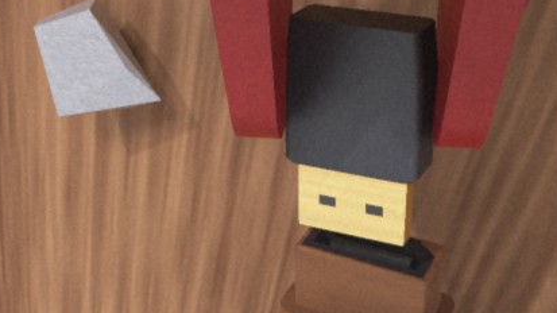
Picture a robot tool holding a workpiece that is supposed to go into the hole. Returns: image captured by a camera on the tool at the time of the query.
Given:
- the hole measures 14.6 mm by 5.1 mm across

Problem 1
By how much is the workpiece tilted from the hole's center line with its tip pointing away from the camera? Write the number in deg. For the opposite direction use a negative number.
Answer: -8

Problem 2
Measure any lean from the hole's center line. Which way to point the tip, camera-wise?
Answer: Away from the camera.

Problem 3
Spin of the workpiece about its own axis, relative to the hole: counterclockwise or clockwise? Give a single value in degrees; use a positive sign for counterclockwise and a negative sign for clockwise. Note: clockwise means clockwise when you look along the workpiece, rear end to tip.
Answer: 0

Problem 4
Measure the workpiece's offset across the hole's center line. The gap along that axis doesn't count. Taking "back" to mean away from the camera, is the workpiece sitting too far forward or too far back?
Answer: too far forward

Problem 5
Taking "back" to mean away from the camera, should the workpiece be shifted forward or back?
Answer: back

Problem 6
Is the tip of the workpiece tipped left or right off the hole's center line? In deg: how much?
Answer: Right, 1°

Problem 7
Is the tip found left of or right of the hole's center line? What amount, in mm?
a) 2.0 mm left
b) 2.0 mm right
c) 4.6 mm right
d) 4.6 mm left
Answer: a

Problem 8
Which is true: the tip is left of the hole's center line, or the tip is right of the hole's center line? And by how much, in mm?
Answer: Left, 2.0 mm
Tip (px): (356, 228)
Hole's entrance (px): (371, 245)
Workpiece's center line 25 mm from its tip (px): (361, 32)
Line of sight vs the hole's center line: 53°
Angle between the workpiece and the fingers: 29°
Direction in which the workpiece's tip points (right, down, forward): [0.00, 0.86, 0.50]
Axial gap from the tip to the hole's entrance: 4.7 mm
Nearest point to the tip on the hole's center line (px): (373, 216)
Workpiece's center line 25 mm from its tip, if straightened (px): (366, 43)
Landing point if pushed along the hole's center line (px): (355, 257)
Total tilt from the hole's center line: 8°
